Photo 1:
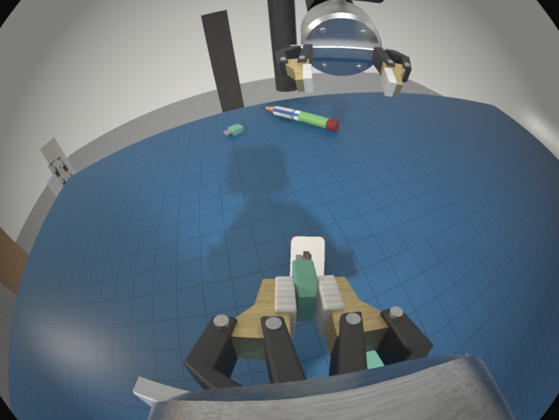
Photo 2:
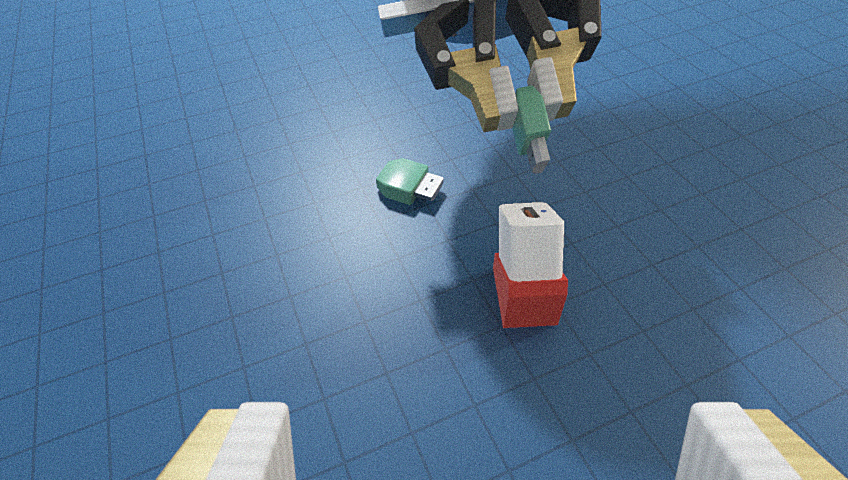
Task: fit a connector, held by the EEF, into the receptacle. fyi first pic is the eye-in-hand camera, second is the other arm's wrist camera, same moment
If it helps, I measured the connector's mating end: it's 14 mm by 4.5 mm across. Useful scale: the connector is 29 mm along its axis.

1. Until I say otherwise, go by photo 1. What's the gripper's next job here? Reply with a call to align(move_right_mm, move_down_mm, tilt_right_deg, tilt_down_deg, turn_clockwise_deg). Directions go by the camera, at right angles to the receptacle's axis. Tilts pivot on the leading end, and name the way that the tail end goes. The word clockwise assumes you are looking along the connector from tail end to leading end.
align(3.6, -0.1, -6, -31, 0)
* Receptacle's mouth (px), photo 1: [307, 263]
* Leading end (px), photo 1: [299, 266]
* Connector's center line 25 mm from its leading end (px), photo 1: [305, 303]
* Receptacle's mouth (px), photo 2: [529, 212]
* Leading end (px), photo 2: [540, 167]
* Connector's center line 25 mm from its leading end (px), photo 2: [524, 104]
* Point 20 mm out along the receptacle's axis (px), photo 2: [530, 158]
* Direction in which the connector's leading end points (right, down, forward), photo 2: [0.18, 0.96, -0.21]
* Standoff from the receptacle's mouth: 16 mm
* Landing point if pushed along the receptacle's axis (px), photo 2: [539, 211]
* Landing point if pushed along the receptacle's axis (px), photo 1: [300, 263]
